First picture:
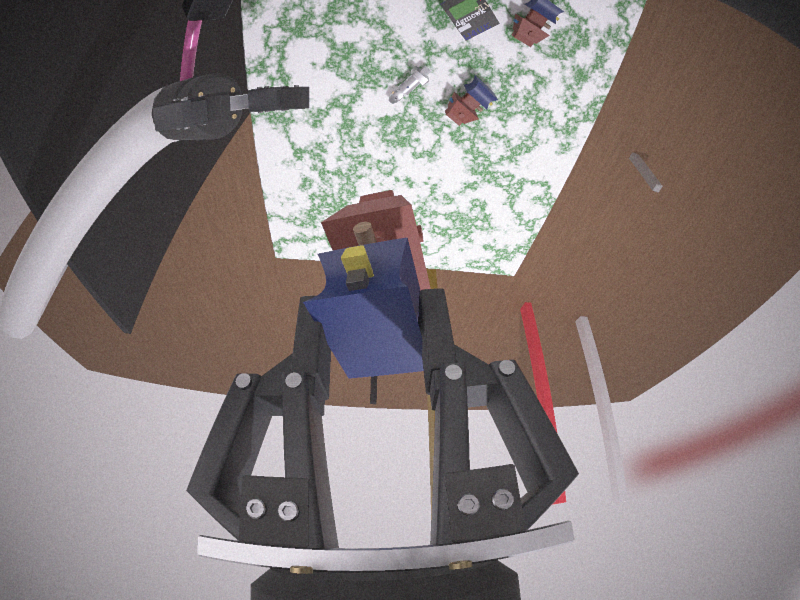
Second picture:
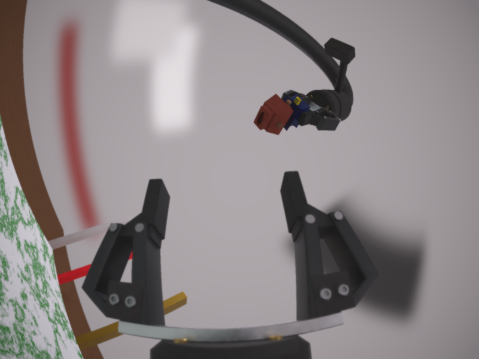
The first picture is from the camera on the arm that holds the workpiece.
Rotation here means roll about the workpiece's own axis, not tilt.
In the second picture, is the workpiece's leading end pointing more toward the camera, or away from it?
toward
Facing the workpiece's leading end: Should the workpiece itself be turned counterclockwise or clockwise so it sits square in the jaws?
counterclockwise
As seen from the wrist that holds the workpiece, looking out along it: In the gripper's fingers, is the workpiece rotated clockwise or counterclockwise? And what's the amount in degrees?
counterclockwise, 11°
